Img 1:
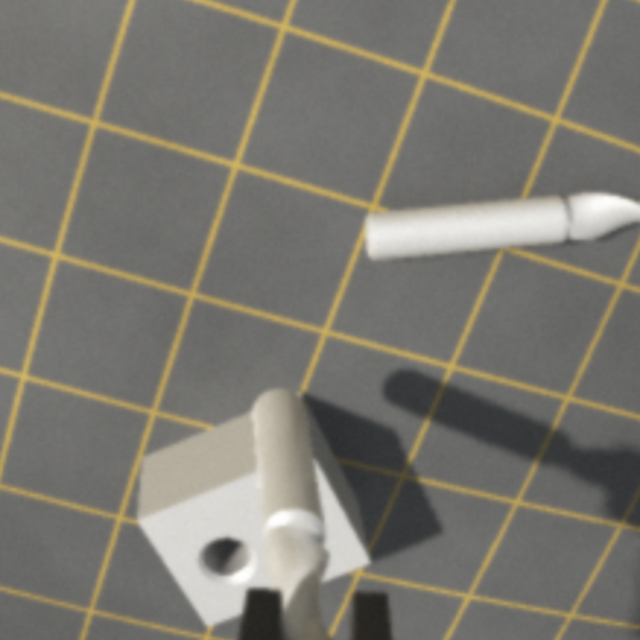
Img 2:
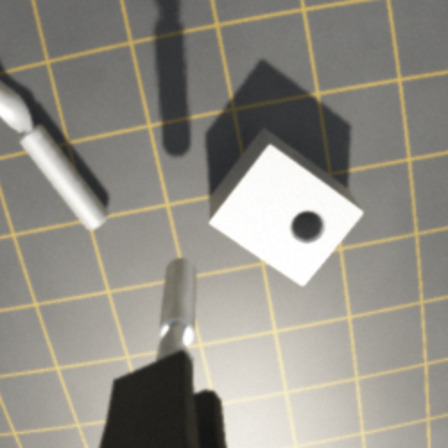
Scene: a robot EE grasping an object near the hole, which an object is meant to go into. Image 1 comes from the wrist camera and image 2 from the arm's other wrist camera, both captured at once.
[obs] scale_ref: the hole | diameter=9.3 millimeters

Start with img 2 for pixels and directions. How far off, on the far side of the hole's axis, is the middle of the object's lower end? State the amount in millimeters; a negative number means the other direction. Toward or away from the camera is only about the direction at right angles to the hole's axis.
5
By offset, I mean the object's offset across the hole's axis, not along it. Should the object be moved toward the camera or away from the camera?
toward the camera
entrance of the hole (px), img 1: (227, 560)
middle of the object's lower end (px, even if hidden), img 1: (279, 409)
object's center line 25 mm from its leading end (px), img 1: (289, 490)
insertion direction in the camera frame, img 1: [-0.10, -0.37, 0.92]
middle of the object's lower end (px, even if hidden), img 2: (181, 270)
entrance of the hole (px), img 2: (307, 226)
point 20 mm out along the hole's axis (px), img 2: (317, 253)
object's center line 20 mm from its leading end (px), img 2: (179, 302)
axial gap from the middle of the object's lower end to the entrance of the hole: 8 mm
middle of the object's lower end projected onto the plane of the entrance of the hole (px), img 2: (181, 259)
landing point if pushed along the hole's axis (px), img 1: (276, 386)
